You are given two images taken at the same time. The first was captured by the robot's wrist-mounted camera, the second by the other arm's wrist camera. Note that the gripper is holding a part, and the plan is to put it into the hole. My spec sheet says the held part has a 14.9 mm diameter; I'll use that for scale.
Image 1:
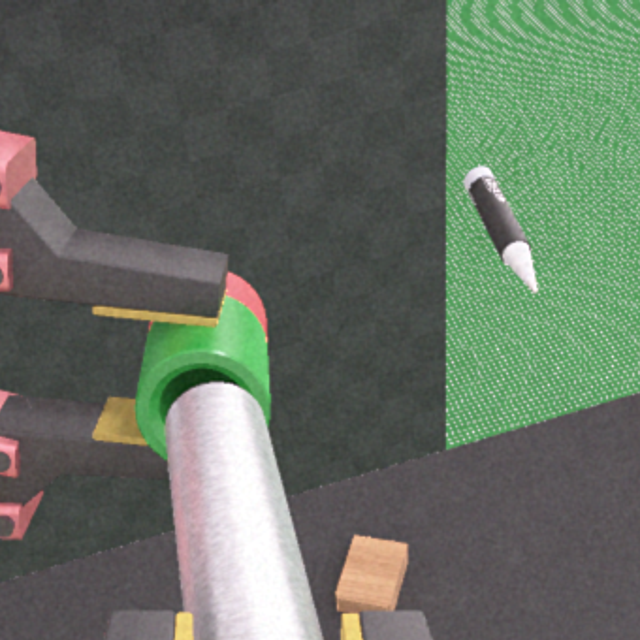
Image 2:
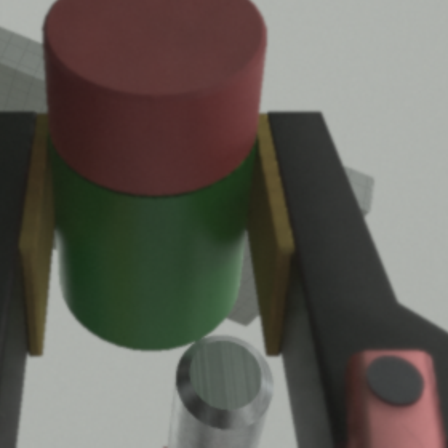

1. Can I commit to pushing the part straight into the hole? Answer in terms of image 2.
No. Tilt the part's back end 6° toward the camera, pivoting on its tip. Shift the part 11.6 mm left and 3.1 mm toward the camera. Then guide it straight in.
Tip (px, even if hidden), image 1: (213, 421)
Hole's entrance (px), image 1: (202, 412)
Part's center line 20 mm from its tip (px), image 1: (227, 493)
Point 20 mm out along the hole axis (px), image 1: (198, 469)
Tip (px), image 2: (225, 374)
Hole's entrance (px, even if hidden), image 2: (149, 273)
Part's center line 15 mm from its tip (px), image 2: (217, 418)
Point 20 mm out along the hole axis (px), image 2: (147, 361)
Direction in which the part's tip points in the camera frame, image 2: [0.02, -0.73, -0.68]
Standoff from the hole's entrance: 26.1 mm
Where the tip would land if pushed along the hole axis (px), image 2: (237, 262)
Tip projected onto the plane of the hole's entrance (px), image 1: (217, 351)
